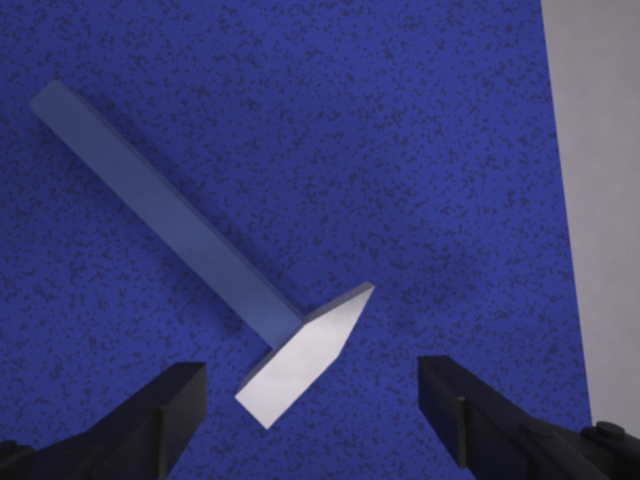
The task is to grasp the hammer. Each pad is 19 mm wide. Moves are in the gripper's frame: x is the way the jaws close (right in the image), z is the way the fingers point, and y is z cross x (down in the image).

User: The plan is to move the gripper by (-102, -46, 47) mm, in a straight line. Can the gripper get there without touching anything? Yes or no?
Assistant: No

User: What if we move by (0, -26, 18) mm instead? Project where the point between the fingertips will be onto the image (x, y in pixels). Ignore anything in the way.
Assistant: (312, 305)

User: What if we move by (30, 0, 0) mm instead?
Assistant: (392, 382)

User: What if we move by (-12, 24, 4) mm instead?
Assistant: (283, 443)

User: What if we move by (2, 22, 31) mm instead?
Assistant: (317, 403)
